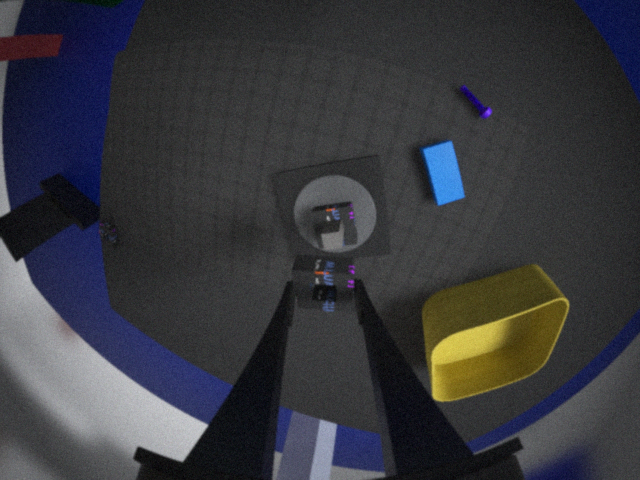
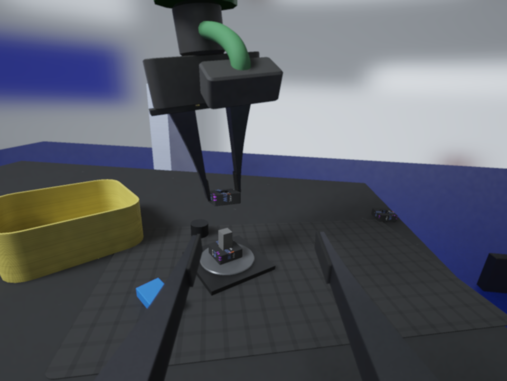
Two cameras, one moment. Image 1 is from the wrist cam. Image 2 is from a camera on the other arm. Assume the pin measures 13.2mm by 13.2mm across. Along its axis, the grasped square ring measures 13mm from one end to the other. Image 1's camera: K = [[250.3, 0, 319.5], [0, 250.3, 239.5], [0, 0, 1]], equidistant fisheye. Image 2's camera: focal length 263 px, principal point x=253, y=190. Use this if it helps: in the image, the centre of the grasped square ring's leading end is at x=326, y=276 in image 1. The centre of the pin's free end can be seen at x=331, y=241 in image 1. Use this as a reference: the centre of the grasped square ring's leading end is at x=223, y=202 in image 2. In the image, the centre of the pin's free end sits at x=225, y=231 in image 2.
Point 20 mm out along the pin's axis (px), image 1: x=328, y=255
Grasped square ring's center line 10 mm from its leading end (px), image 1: x=324, y=289
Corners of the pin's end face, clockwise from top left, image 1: x=321, y=234, x=338, y=232, x=342, y=248, x=324, y=250
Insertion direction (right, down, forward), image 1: [0.14, -0.46, 0.88]
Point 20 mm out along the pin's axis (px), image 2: x=225, y=217
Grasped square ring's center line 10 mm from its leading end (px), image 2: x=223, y=194
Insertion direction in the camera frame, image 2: [-0.04, 0.94, 0.34]
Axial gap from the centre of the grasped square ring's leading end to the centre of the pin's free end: 39 mm
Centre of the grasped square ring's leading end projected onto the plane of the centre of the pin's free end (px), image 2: x=223, y=229
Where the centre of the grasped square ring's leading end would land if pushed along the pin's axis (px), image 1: x=332, y=246
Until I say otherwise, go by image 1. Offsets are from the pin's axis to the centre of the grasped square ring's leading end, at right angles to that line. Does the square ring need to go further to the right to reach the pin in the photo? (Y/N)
N
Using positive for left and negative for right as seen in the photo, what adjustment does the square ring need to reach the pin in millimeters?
+2 mm
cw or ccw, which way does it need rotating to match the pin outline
ccw
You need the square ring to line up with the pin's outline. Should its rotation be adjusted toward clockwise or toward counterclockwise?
It should be adjusted toward counterclockwise.
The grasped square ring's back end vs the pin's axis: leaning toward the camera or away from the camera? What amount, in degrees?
Away, 10.1 degrees
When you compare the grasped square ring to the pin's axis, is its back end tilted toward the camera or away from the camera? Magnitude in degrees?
Away, 10.1 degrees
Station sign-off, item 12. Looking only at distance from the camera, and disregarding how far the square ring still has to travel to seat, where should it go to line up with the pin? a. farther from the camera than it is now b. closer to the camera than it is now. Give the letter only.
b
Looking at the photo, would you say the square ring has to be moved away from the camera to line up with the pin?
No
